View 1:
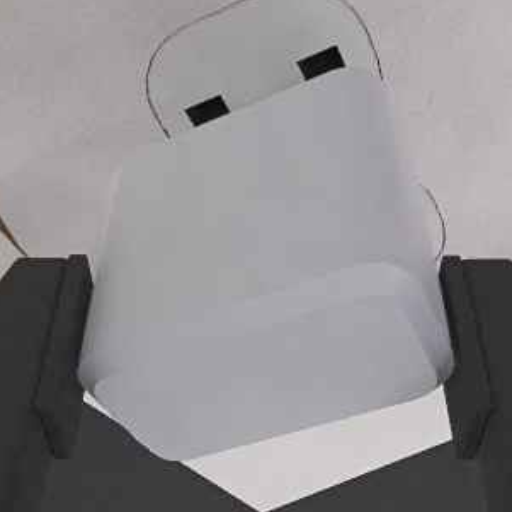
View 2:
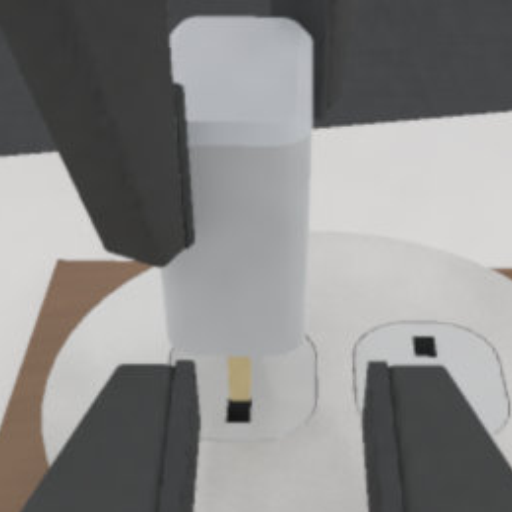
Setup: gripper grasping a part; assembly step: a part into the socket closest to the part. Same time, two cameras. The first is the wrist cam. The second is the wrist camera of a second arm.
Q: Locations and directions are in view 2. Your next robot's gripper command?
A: It's lined up and straight, so guide it straight in.
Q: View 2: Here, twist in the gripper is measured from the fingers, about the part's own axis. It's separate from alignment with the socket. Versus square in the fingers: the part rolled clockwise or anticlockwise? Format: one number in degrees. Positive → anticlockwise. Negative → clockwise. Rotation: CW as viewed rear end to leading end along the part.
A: +25.4
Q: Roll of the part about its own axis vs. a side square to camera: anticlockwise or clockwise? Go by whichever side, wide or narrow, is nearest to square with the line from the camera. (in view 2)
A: clockwise
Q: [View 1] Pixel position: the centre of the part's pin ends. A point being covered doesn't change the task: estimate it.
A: (265, 109)
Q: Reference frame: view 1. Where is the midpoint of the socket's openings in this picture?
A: (263, 90)
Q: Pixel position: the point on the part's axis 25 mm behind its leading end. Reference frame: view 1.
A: (265, 203)
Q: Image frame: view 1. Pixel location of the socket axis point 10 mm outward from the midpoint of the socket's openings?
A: (263, 123)
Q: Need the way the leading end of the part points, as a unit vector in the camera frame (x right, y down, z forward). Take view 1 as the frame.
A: [0.00, -0.76, 0.65]
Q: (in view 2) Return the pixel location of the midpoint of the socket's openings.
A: (241, 375)
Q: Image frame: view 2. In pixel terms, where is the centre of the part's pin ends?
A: (243, 356)
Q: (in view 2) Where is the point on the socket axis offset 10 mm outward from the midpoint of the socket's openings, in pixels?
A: (240, 338)
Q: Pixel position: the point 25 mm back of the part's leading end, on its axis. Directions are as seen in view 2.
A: (240, 253)
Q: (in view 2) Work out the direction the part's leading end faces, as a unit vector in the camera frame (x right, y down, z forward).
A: [-0.01, 0.69, 0.72]
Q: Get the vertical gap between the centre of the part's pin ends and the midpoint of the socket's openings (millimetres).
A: 5 mm
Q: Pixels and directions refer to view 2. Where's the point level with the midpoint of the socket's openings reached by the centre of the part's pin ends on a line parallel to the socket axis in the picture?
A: (243, 375)
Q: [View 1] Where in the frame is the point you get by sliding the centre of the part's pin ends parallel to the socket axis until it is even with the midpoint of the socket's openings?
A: (265, 92)
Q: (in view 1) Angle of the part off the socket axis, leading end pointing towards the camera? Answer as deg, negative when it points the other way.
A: 0.0
